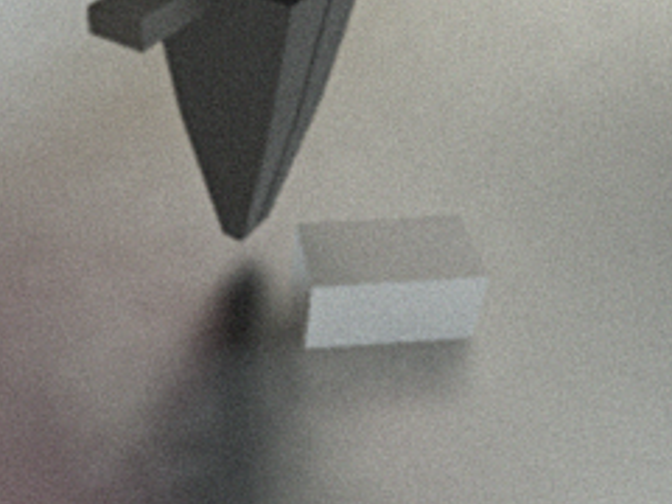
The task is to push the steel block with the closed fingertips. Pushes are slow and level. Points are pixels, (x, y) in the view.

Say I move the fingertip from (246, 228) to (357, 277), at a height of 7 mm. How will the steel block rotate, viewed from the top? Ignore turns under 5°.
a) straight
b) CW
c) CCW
c
